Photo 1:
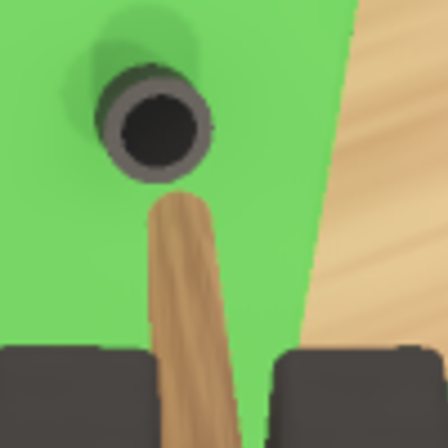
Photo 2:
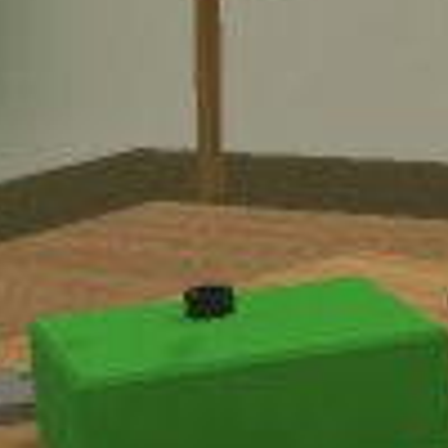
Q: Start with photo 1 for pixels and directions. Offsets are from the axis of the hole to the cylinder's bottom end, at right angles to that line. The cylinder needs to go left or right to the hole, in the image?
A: Right
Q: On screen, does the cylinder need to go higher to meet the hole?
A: Yes
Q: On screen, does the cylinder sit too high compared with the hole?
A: No
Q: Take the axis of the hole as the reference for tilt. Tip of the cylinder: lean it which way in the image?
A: Left
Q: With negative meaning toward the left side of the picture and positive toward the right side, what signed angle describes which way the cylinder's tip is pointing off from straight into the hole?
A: +11°
